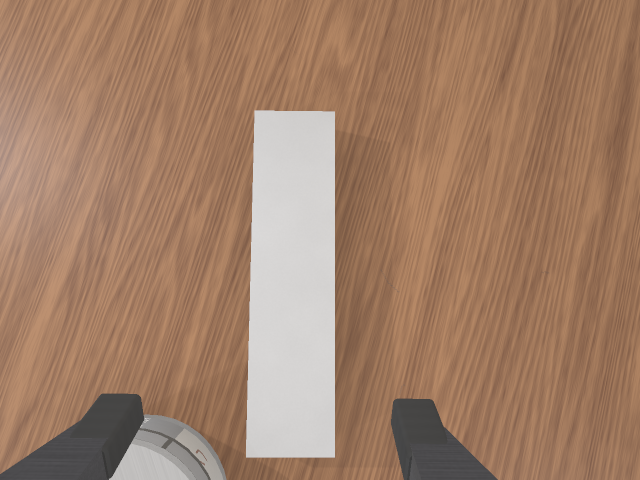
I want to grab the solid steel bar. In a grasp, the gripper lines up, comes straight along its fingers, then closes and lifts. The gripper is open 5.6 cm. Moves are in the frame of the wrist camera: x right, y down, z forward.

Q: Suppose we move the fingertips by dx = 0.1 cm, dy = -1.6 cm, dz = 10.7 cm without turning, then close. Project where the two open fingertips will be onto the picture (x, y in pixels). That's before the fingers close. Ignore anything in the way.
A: (242, 282) and (354, 285)

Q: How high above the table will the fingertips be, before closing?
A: 1.4 cm

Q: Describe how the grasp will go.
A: It's held firmly, and lifts cleanly.

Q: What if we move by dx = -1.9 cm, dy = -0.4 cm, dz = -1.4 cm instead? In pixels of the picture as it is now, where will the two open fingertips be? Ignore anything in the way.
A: (10, 417) and (306, 422)

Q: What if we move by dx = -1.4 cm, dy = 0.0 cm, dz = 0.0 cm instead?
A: (81, 407) and (330, 411)

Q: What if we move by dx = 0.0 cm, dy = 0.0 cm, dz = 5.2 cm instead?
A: (209, 344) and (364, 347)

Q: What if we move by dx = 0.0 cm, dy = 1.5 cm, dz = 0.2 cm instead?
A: (147, 469) and (389, 473)

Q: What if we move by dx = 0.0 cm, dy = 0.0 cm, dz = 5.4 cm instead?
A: (210, 343) and (364, 346)

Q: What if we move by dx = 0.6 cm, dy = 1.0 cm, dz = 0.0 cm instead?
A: (170, 450) and (418, 454)

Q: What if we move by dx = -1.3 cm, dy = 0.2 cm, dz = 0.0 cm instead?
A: (87, 414) and (335, 418)
